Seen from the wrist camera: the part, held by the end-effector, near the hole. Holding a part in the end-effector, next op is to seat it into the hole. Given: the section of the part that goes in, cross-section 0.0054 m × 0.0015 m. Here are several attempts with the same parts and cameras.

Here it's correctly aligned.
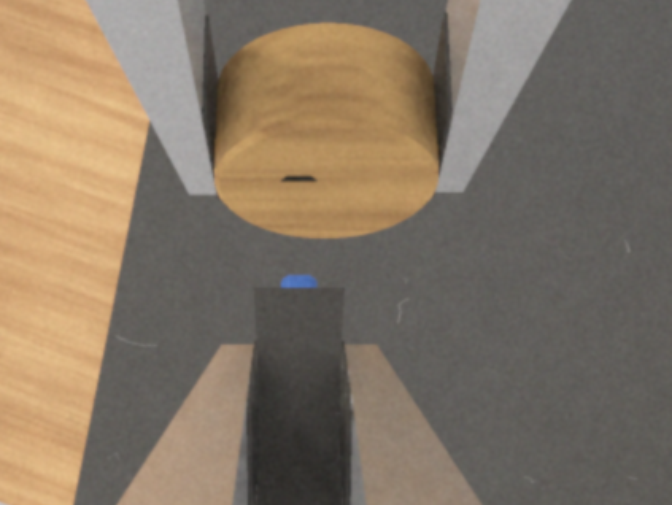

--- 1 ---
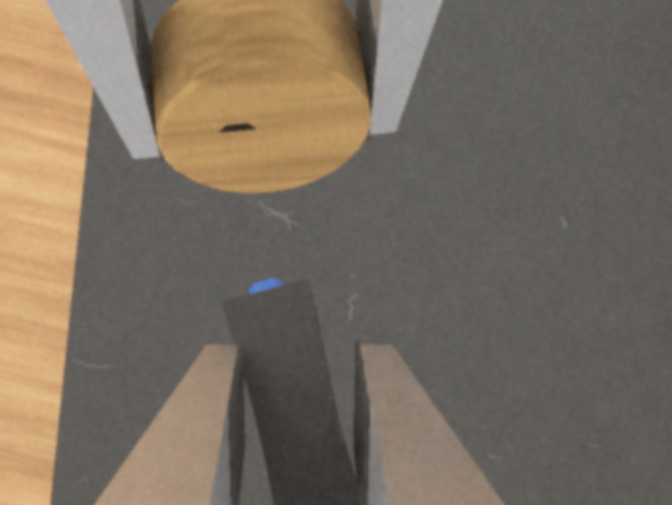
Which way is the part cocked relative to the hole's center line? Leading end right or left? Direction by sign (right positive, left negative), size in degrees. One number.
-7
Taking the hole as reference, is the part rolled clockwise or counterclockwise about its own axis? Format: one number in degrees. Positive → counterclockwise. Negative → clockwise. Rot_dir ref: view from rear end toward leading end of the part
7
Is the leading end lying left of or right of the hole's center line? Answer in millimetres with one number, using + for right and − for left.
2
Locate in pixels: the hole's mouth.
(237, 127)
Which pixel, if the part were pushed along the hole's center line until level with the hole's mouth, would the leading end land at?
(247, 125)

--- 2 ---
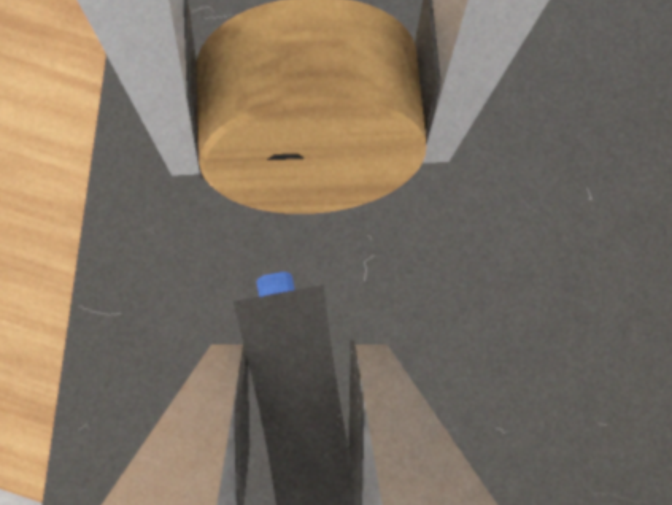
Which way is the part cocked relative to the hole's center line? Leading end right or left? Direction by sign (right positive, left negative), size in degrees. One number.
-7
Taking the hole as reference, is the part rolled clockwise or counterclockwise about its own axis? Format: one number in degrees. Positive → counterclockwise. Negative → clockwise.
3
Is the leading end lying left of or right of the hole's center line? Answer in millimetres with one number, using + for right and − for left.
-3
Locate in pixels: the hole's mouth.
(285, 156)
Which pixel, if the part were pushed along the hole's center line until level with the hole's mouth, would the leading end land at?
(266, 157)

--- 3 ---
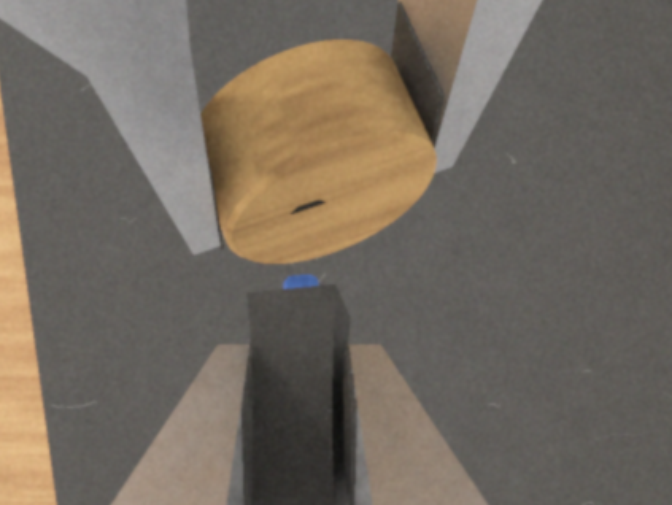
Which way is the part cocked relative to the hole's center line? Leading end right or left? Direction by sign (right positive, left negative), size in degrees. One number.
20
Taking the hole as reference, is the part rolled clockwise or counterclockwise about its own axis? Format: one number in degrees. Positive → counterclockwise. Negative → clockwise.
12
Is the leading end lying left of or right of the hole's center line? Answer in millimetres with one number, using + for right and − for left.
-5
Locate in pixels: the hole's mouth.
(307, 206)
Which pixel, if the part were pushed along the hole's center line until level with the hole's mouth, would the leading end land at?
(275, 218)

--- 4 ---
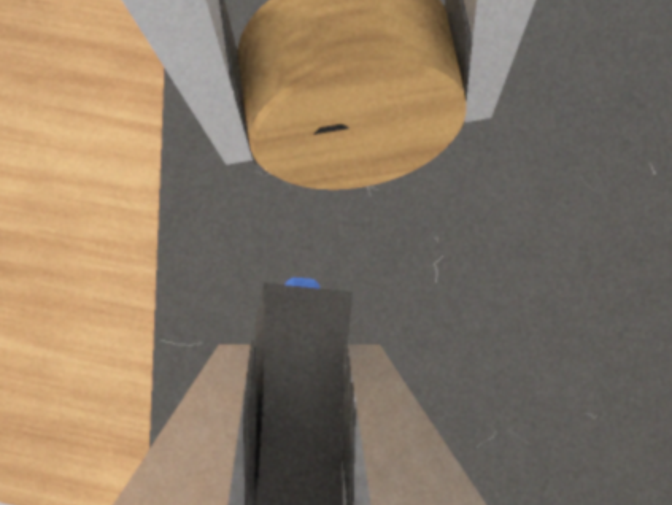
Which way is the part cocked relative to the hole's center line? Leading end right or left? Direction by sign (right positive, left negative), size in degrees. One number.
9
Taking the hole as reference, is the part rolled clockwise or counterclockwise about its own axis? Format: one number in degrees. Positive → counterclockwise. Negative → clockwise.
-14
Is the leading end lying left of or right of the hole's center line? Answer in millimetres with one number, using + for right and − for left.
-8
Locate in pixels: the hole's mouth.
(331, 128)
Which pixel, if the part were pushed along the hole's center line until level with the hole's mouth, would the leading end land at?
(281, 137)

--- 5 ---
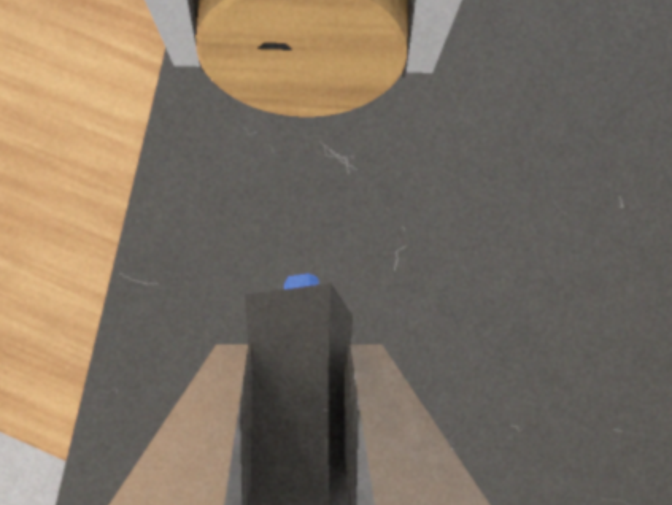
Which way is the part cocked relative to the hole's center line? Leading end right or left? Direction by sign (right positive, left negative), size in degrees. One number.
-3
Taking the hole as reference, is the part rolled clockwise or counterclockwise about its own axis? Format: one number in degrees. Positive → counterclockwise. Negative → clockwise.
18
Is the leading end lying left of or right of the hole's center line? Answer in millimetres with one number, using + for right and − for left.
6
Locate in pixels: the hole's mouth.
(274, 46)
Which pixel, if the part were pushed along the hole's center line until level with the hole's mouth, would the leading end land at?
(311, 39)

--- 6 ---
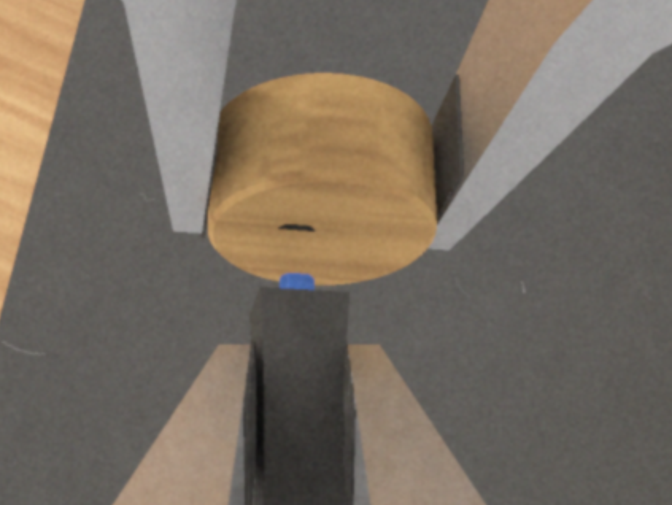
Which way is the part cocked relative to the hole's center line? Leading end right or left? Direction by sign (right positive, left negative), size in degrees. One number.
0
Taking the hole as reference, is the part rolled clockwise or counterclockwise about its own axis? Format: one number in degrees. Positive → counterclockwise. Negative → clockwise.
0
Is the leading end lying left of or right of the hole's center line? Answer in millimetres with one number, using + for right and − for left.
0
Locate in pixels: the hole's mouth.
(297, 227)
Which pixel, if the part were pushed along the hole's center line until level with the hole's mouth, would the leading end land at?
(297, 228)

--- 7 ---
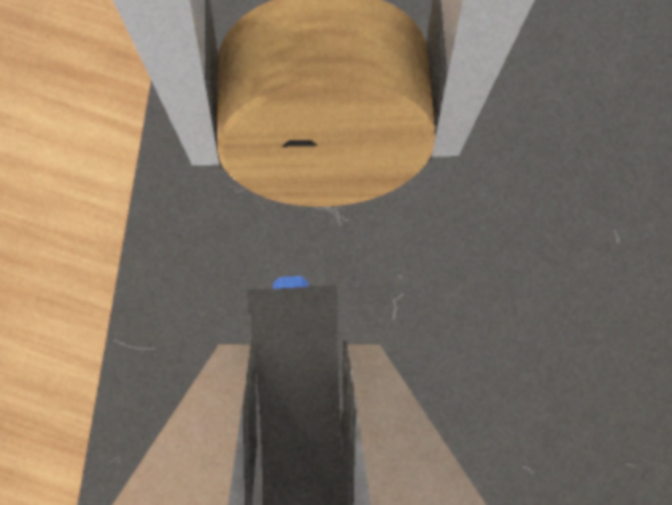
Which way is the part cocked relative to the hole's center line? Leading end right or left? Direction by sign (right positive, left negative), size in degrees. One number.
-2
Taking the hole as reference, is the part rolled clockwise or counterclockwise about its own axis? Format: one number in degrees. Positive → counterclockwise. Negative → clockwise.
0
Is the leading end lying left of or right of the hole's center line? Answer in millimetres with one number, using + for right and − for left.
-2
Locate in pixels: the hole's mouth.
(299, 143)
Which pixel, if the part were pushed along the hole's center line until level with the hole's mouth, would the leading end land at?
(286, 139)
